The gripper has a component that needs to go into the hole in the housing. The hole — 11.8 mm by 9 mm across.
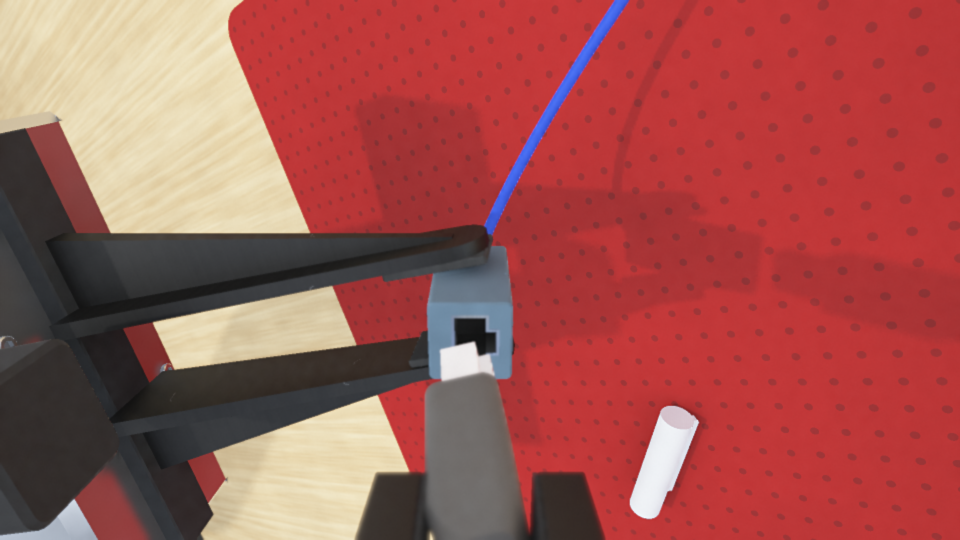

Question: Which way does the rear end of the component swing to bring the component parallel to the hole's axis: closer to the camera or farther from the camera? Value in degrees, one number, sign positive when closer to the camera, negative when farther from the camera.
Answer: 0
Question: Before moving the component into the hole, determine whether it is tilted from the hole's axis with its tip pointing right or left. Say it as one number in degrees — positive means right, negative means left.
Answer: -4
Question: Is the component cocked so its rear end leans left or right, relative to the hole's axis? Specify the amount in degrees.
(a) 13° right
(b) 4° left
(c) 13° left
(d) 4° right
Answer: d
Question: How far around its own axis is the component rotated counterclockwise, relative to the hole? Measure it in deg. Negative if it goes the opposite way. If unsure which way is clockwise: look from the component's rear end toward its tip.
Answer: 12
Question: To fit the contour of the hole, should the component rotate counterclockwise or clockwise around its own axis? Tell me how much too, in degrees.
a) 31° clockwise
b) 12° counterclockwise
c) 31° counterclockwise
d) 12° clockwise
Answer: d
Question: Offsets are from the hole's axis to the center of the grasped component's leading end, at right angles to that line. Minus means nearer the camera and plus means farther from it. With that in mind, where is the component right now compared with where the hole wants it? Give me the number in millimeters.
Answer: -1.1 mm
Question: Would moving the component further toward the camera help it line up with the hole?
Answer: No
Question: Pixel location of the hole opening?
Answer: x=470, y=342
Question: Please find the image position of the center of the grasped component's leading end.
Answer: x=464, y=370
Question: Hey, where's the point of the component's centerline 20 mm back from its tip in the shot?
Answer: x=470, y=434
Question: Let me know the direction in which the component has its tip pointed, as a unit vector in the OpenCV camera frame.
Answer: [-0.08, -0.38, 0.92]
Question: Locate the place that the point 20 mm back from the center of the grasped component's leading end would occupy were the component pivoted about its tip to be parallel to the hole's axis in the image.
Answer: x=461, y=435
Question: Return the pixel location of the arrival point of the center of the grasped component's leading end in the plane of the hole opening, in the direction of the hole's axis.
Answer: x=465, y=338
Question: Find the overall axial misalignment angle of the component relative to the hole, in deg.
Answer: 4
